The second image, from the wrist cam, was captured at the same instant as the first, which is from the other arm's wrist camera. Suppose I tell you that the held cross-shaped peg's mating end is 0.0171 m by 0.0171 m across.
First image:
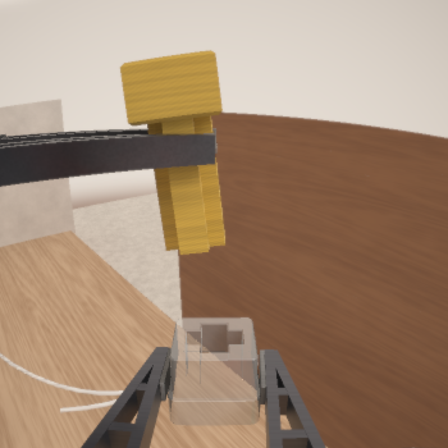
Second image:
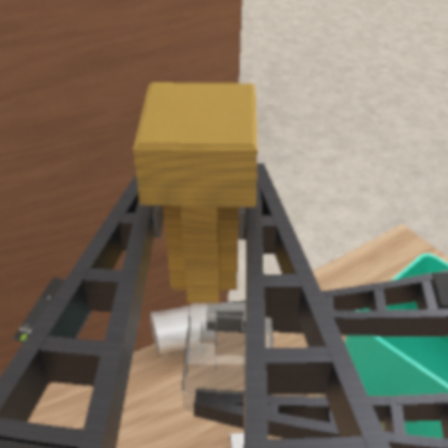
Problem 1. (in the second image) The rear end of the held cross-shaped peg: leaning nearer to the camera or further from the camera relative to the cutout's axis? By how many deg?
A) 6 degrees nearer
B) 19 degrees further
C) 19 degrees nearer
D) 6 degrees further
A
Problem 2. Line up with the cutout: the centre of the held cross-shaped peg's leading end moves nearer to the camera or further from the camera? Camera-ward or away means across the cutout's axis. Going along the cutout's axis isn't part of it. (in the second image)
Further
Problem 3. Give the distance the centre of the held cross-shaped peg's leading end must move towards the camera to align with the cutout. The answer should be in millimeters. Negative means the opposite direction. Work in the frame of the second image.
-4.7
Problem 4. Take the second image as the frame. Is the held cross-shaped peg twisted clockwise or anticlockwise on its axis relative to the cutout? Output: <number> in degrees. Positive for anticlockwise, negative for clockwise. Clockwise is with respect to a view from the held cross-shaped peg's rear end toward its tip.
-1
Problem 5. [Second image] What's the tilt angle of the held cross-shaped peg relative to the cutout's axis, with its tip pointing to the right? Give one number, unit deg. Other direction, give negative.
0
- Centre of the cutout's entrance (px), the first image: [214, 336]
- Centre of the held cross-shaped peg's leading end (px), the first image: [196, 243]
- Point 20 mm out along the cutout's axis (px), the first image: [213, 276]
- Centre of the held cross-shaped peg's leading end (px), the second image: [205, 278]
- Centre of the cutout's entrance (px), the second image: [229, 332]
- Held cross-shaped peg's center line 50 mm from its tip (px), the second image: [199, 124]
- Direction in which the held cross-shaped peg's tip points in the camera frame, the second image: [0.03, 0.86, 0.52]
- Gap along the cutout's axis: 27.8 mm
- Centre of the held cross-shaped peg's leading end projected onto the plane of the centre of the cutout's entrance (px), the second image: [206, 344]
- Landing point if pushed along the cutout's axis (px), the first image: [198, 326]
